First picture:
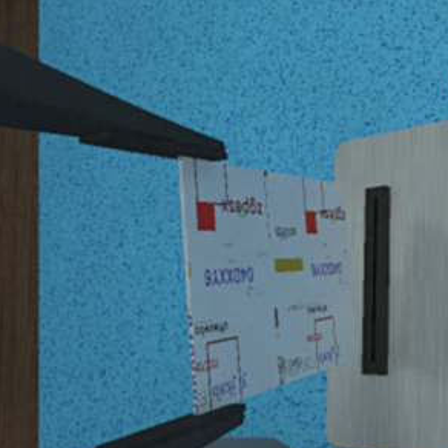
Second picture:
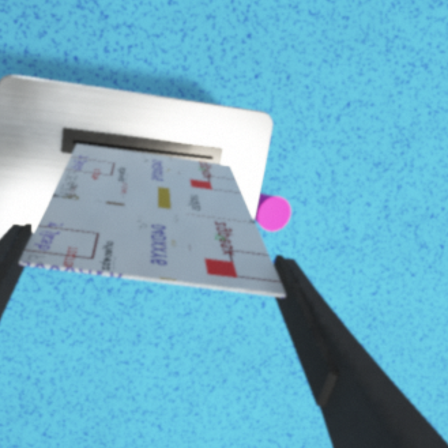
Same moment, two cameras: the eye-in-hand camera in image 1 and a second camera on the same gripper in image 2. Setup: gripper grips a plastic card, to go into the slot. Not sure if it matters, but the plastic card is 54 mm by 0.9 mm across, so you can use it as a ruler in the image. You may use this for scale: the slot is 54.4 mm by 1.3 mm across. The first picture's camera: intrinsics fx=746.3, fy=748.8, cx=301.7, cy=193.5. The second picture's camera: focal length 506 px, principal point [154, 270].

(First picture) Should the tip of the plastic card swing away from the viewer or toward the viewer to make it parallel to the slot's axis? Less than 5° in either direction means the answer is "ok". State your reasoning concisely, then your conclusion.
If it were straight, the plastic card would be seen about 36° from end-on
It's seen about 23° from end-on
Its back end leans 36 - 23 = 13° toward the viewer, so its tip points away from the viewer
Final answer: toward

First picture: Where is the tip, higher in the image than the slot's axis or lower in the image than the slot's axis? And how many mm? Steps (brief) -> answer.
Tip at [348, 270], slot at [374, 277]
Gap along the axis ≈ 15.2 mm
Pushed straight in, it lands at [374, 277]
Its miss has a component of 0.0 px toward the bottom of the picture
Scale that way ≈ 3.07 px/mm
Offset = 0.0 / 3.07 = 0.0 mm
Final answer: 0.0 mm

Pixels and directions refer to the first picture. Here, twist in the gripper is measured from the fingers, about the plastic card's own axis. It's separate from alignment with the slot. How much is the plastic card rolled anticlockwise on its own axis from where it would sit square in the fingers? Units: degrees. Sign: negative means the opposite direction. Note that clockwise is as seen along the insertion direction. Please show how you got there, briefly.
Across its tip, its midline runs from [341, 188] to [356, 353]
Square in the fingers, that would run from [341, 188] to [356, 353]
So it's rolled about 0°
Final answer: 0
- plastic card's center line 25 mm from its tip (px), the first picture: [313, 273]
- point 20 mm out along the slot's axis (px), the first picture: [339, 267]
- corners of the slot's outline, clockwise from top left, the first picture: [374, 200], [377, 200], [374, 359], [371, 359]
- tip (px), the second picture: [154, 155]
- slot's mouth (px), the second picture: [145, 150]
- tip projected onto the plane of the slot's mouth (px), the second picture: [145, 150]
